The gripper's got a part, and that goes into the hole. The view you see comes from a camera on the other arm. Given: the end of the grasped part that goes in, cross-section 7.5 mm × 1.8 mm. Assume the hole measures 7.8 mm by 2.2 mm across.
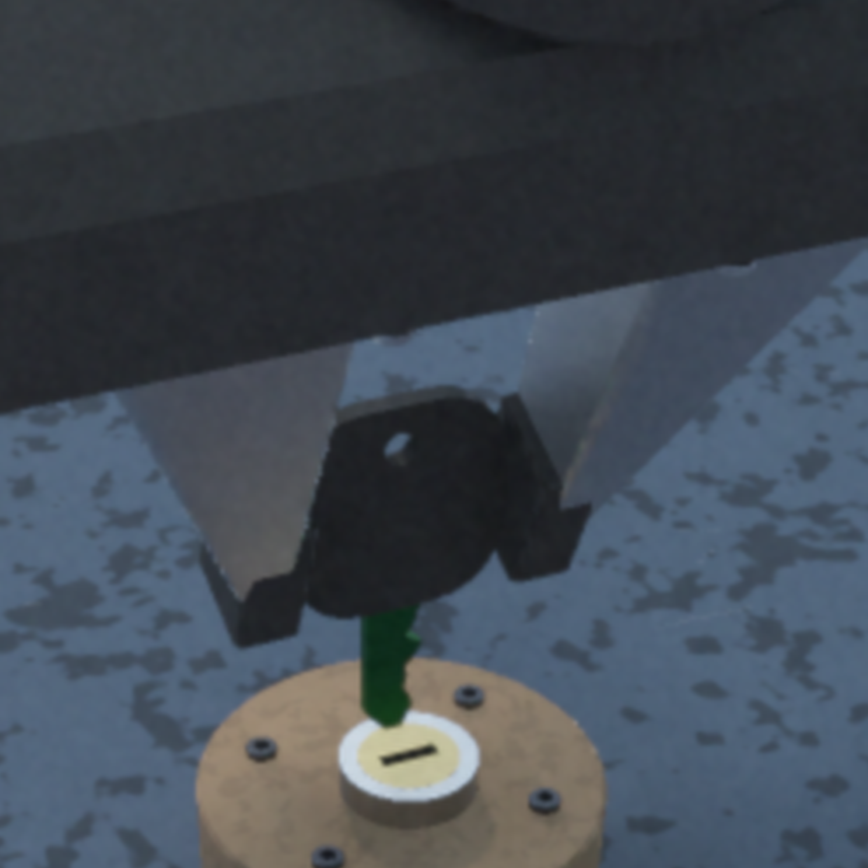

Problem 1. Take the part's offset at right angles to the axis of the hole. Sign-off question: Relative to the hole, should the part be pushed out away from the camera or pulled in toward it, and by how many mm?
Out away from the camera, 3.8 mm
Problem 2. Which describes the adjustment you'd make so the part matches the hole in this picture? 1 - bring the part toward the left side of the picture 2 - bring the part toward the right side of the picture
2
